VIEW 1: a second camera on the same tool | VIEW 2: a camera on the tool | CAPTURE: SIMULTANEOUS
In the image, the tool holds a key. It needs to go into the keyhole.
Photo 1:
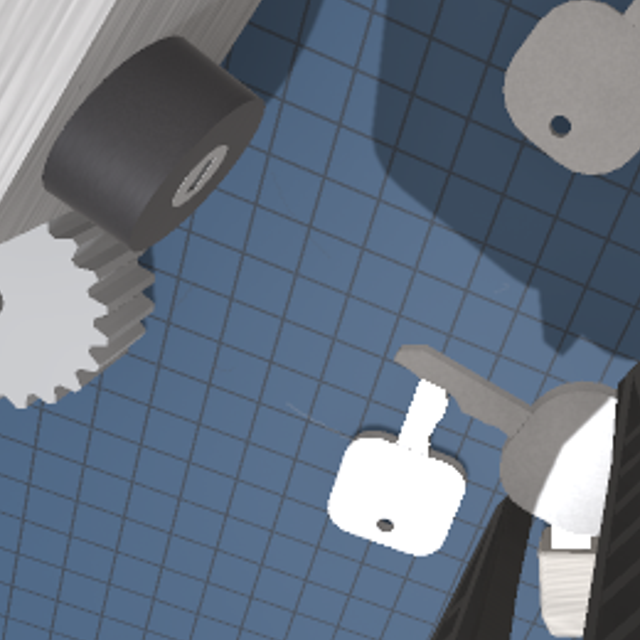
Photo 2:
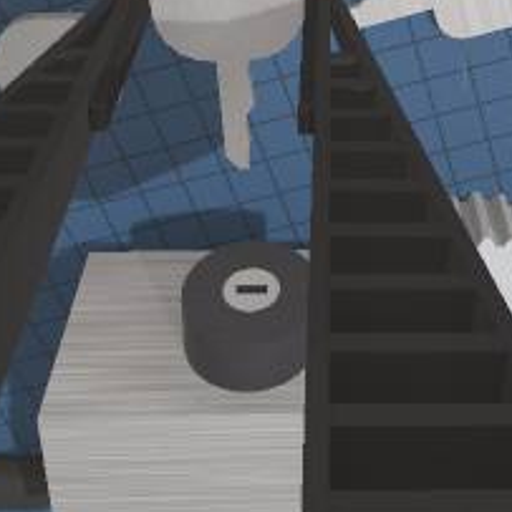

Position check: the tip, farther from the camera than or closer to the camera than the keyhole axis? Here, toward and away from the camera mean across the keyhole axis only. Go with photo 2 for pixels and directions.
closer

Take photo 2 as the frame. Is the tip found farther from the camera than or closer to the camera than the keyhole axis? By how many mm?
closer, 8.0 mm

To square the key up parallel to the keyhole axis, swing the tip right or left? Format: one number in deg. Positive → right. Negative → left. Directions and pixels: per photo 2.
-4

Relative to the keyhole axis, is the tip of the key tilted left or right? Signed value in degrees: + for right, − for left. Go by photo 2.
4

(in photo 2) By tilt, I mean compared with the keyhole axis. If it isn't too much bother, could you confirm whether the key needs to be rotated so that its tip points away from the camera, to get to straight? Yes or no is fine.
Yes

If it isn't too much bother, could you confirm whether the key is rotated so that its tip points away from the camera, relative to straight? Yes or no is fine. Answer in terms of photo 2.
No
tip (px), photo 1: (398, 352)
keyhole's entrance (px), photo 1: (200, 175)
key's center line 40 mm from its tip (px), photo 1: (602, 469)
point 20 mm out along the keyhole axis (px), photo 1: (309, 257)
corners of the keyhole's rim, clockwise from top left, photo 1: (206, 161), (215, 157), (193, 189), (184, 194)
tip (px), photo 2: (244, 166)
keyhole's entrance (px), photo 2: (251, 289)
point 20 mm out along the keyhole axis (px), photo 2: (250, 217)
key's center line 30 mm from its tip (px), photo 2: (230, 23)
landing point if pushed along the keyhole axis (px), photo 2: (247, 318)
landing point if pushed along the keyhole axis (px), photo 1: (174, 187)

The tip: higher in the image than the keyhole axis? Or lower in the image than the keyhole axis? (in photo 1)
lower

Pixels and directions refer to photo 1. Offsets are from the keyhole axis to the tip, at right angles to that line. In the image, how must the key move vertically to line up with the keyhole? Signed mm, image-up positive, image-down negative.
+3.7 mm
